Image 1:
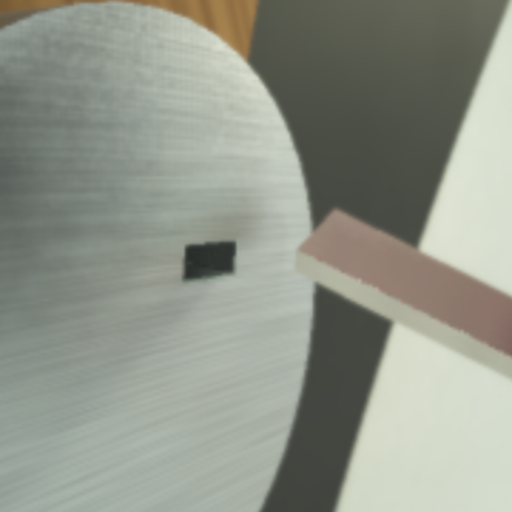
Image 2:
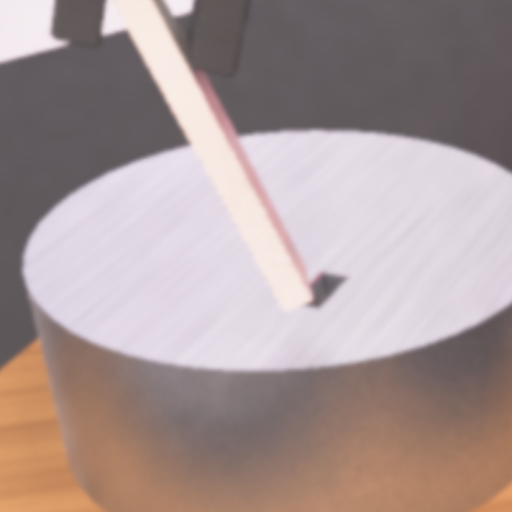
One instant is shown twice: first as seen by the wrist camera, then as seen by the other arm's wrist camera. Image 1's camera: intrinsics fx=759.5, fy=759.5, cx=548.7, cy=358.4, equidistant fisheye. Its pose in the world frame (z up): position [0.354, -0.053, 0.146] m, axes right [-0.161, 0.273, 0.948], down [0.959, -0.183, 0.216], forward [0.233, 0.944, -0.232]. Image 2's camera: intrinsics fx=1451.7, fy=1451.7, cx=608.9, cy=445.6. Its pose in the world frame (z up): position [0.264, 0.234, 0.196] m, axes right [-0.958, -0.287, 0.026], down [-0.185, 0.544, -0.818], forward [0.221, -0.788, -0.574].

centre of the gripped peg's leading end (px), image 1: (315, 239)
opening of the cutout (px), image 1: (211, 260)
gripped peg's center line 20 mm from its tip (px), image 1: (424, 293)
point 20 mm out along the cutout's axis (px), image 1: (321, 283)
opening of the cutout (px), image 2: (320, 289)
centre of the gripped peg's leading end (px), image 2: (295, 288)
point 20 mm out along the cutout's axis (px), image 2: (310, 183)
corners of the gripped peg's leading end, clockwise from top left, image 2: (278, 277), (306, 266), (312, 300), (284, 312)
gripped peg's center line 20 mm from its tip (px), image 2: (239, 184)
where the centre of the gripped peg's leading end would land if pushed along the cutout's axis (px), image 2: (300, 334)
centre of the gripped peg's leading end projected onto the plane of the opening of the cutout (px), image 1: (272, 231)

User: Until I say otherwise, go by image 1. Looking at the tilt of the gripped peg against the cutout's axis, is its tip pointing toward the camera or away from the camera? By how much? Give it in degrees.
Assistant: 13° toward

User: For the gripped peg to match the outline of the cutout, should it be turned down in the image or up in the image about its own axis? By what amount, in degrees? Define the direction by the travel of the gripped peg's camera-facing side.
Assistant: 31° up

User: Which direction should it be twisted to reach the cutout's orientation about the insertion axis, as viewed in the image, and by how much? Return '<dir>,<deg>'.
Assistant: clockwise,31

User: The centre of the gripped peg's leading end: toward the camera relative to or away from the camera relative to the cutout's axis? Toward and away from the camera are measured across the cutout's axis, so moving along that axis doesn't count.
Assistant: away

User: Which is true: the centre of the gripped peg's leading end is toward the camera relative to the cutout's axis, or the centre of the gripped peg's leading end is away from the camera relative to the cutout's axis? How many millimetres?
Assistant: 14.2 mm away

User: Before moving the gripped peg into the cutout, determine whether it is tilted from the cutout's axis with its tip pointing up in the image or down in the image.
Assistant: up

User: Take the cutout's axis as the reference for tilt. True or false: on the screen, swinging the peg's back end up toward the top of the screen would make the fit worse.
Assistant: False

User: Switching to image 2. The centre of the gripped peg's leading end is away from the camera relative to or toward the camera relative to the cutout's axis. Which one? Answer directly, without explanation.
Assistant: toward

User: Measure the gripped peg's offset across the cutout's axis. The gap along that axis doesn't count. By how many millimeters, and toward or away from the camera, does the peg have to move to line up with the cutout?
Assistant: 14.9 mm away from the camera.

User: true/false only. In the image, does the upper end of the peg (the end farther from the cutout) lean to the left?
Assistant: true

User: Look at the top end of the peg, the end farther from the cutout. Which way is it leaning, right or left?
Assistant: Left
